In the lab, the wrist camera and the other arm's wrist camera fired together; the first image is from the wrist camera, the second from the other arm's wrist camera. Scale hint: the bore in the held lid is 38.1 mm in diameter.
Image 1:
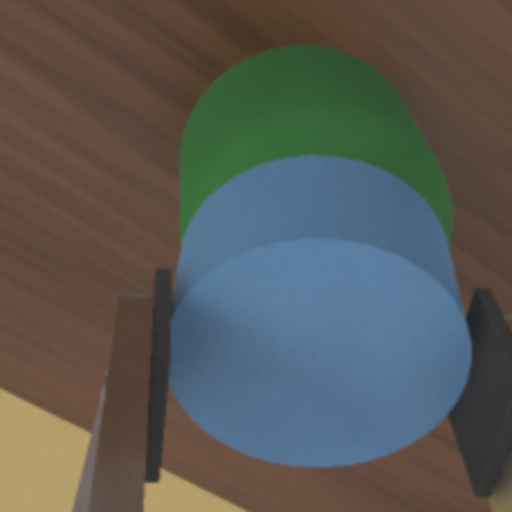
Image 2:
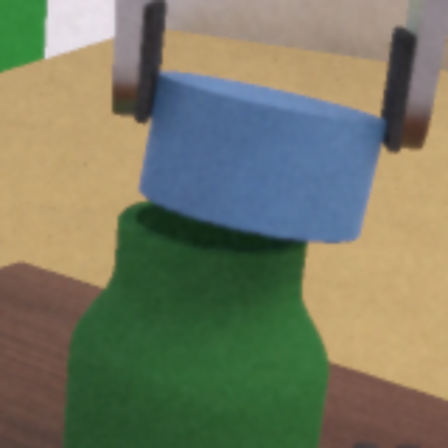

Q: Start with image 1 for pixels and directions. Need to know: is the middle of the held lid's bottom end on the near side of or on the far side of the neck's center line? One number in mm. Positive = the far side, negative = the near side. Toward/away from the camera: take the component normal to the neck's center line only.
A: -12.7
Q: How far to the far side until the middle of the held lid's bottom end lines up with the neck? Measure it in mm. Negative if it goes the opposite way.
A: 12.7
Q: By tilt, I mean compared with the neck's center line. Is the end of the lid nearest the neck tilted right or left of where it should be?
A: right
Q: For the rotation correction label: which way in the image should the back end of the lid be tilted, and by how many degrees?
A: Right, 7°
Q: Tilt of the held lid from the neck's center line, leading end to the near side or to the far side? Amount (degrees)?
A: 3° to the near side
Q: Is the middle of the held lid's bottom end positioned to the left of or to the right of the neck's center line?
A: Left
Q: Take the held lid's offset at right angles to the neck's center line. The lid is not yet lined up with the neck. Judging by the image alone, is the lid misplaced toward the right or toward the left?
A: Toward the left
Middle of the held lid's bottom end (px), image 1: [312, 271]
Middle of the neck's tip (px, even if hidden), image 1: [337, 311]
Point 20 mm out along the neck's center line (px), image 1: [357, 386]
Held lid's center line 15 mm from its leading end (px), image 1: [314, 334]
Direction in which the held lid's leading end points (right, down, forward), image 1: [0.07, -0.58, 0.81]
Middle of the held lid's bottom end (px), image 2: [249, 212]
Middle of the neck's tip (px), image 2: [213, 223]
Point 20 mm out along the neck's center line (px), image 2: [224, 120]
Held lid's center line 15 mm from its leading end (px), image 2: [266, 131]
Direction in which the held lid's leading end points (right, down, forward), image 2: [-0.21, 0.93, 0.31]
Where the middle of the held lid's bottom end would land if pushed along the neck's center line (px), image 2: [245, 243]
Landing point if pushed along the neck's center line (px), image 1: [308, 252]
